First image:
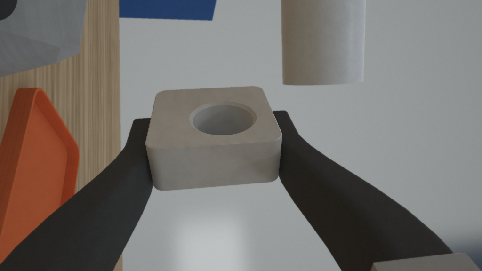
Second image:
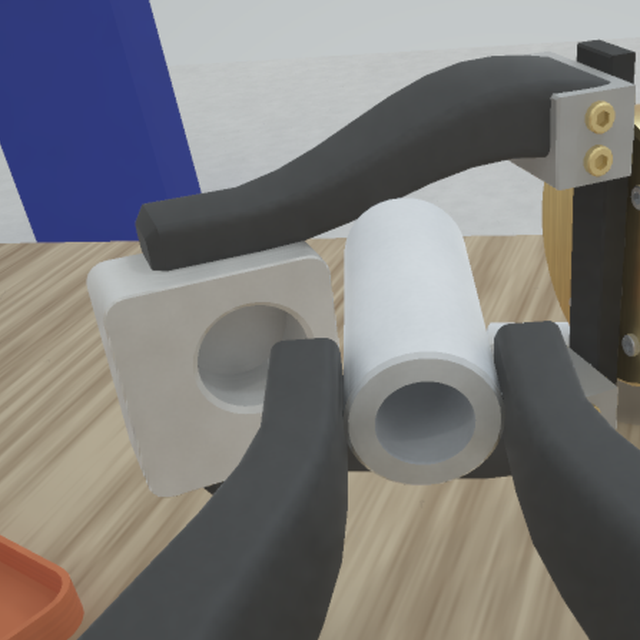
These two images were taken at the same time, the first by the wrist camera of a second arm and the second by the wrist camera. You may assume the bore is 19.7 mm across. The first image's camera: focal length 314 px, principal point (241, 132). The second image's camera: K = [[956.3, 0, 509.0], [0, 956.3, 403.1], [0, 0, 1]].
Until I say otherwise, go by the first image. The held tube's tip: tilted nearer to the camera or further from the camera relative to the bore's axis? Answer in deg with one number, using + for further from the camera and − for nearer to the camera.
-20.9
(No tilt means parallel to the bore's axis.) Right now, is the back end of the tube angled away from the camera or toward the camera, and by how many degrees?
Away from the camera, 20.9 degrees
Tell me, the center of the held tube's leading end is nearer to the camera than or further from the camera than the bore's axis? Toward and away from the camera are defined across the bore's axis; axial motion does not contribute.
nearer
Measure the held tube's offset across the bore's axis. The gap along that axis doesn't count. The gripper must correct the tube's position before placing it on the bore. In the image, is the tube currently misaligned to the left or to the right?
To the right
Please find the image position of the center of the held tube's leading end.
(321, 82)
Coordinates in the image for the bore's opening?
(223, 116)
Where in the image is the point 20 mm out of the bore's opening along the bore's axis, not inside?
(221, 56)
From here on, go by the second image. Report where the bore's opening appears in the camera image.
(256, 359)
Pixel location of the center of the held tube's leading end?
(405, 255)
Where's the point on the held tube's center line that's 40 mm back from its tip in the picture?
(421, 393)
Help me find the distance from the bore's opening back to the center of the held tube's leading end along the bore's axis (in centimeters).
2.0 cm
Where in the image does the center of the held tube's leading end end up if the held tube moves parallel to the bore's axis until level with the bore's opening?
(356, 213)
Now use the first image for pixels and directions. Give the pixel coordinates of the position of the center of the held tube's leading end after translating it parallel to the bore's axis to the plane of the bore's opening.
(310, 150)
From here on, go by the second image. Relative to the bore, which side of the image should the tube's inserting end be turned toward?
Left
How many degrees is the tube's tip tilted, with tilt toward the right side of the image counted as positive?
21.4°
